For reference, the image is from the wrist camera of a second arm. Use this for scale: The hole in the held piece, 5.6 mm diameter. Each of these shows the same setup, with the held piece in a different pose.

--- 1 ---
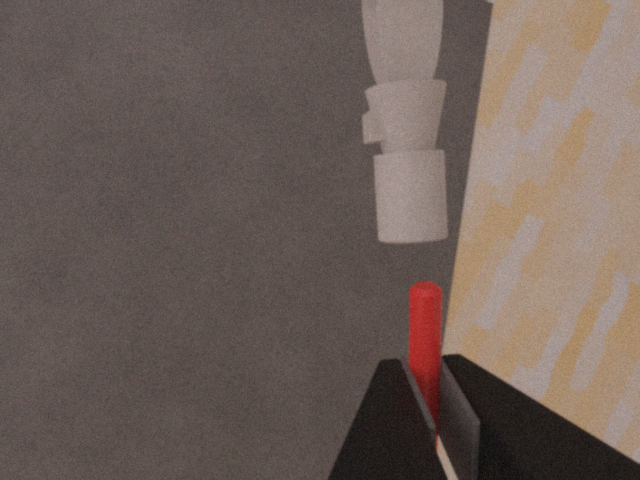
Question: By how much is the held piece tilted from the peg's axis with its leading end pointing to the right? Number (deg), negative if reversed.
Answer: 3

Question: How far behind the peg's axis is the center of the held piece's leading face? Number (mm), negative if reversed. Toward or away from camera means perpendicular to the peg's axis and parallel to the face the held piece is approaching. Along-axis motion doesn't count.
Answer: 7

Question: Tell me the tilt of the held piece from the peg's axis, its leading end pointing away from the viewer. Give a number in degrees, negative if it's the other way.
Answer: -11
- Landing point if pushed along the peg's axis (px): (412,270)

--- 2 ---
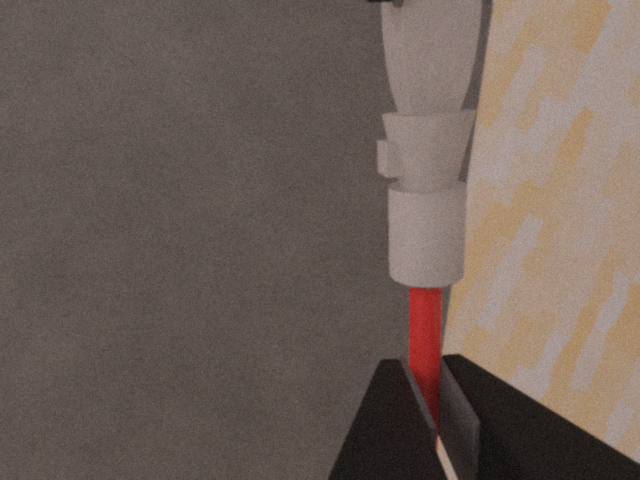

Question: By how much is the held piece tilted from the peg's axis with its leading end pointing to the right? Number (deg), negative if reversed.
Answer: 0

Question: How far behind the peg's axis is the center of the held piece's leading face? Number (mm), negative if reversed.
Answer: 0

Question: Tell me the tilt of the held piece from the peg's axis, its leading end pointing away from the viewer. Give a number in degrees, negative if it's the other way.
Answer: 0
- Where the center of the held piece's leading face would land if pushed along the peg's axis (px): (425,285)

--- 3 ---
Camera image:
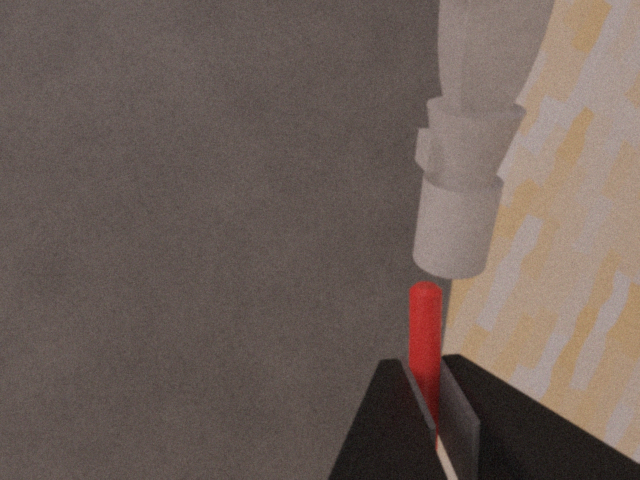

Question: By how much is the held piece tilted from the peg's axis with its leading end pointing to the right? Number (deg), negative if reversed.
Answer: -7

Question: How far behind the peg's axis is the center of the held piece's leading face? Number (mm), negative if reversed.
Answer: 3

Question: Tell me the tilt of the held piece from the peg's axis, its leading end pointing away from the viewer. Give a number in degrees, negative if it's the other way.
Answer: 10
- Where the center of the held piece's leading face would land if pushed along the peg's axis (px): (448,278)

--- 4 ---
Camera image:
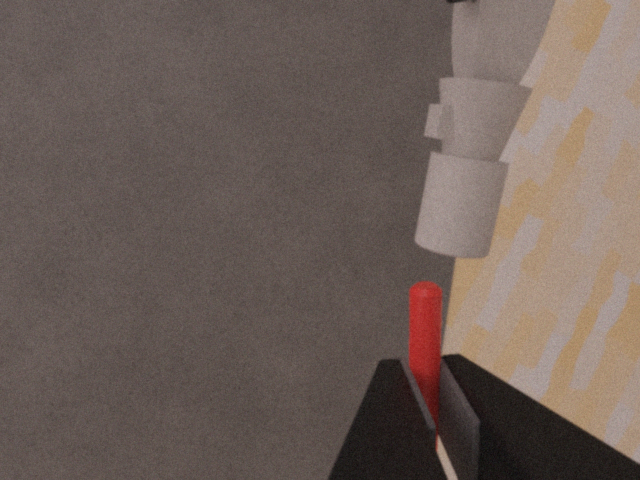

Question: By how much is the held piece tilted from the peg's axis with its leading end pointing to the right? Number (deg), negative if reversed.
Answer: -9

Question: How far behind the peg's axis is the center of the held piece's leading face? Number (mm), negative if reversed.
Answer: 2

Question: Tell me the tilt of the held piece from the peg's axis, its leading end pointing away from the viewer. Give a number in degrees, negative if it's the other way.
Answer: -6
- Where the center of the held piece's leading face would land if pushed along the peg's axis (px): (449,280)

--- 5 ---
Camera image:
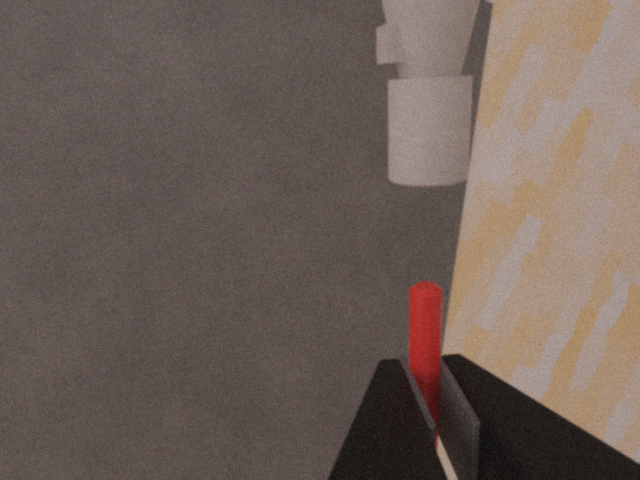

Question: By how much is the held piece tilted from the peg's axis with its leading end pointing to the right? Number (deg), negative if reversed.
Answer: 0

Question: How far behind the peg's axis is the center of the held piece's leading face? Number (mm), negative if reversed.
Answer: 0

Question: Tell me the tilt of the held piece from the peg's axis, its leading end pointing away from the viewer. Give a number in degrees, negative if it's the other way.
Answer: 0
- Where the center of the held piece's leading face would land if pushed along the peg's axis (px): (425,285)

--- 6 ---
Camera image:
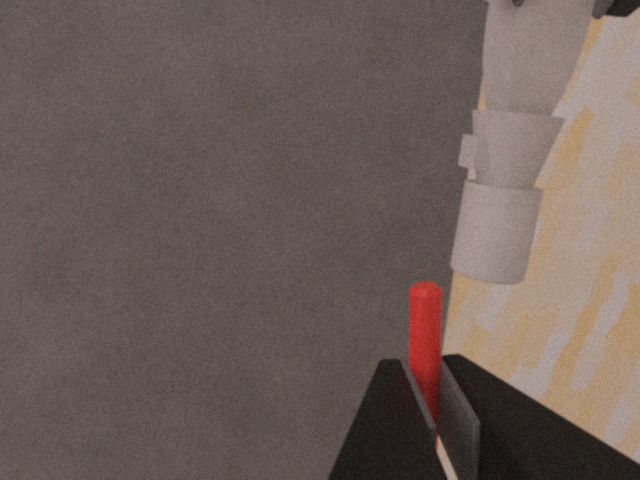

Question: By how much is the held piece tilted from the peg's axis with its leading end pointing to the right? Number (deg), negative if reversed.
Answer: -7

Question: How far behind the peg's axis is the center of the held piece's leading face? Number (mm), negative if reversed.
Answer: 4

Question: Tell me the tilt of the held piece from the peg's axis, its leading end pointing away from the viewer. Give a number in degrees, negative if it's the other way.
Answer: -6
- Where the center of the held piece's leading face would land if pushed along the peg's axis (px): (486,278)

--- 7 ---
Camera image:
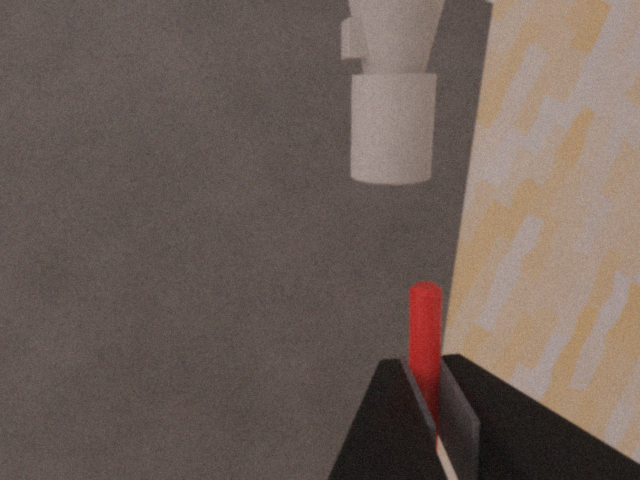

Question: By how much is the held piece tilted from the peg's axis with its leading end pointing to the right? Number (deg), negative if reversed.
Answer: -2

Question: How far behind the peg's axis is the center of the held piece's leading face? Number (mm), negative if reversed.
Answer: -2

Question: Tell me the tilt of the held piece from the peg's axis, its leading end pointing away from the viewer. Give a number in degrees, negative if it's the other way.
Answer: -1
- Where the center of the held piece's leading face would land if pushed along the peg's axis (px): (391,289)
